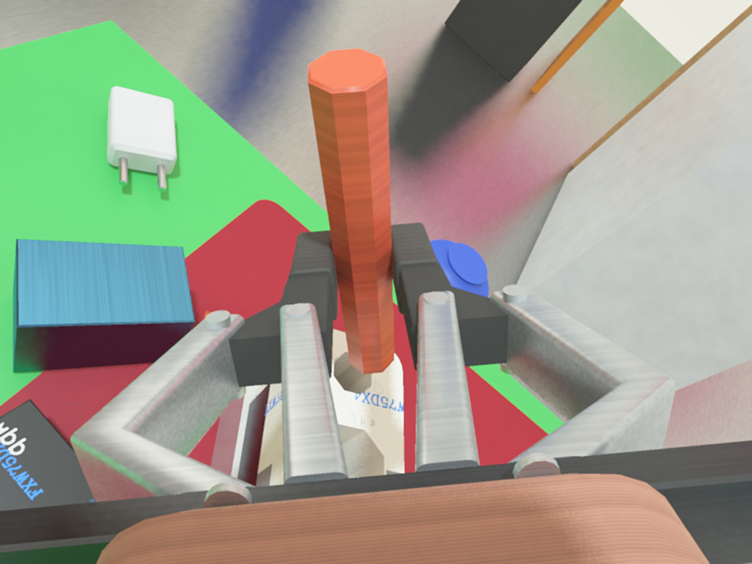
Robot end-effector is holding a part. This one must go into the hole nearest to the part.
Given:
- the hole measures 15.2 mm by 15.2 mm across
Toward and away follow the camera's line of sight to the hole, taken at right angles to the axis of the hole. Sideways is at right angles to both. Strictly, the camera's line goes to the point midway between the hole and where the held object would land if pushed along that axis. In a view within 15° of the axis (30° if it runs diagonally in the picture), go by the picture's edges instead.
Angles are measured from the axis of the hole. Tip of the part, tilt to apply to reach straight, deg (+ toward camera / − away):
21°
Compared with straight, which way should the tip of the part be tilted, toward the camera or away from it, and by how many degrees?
Toward the camera, 21°
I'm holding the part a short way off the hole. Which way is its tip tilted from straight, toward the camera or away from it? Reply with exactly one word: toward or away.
away
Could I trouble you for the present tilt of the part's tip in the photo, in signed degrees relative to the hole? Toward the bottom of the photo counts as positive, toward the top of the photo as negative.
+25°
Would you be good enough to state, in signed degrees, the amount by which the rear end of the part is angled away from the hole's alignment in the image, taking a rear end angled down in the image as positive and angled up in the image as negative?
-25°
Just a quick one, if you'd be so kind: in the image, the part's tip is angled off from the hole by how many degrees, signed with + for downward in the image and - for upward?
+25°
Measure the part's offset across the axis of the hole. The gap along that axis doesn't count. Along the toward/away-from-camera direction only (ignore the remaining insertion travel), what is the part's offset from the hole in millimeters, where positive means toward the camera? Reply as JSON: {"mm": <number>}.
{"mm": 2.6}
